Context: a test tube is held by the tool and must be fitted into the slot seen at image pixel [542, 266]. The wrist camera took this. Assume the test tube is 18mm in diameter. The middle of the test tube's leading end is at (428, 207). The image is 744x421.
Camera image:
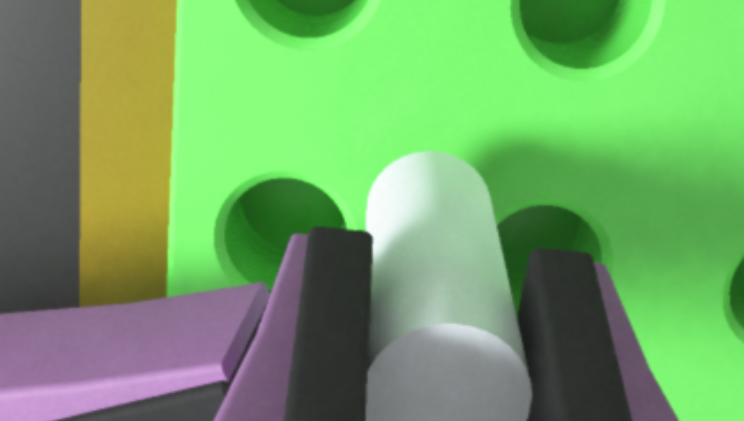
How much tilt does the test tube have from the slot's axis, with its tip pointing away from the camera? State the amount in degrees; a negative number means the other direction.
-5
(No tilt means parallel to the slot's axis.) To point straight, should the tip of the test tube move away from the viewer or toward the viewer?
away
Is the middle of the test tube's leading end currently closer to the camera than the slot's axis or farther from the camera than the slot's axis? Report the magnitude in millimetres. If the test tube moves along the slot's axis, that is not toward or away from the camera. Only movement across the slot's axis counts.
17.7 mm closer
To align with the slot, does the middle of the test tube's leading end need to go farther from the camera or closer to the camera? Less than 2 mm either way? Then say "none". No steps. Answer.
farther
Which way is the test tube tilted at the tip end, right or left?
Right
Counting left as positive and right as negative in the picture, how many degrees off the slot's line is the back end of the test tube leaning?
2°
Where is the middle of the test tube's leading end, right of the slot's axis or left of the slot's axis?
left
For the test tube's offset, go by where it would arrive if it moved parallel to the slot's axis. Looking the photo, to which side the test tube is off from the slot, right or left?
Left
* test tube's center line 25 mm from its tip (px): (435, 282)
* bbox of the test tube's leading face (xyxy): [373, 155, 484, 258]
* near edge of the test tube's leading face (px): (413, 157)
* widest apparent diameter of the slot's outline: 123 px
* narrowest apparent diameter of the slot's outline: 113 px
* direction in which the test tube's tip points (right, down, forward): [-0.02, -0.47, 0.88]
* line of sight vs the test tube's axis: 22°
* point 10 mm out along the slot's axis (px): (551, 289)
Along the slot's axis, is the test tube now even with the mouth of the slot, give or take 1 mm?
no
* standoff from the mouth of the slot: 10.5 mm
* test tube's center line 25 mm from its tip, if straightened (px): (437, 266)
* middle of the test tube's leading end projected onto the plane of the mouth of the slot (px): (426, 187)
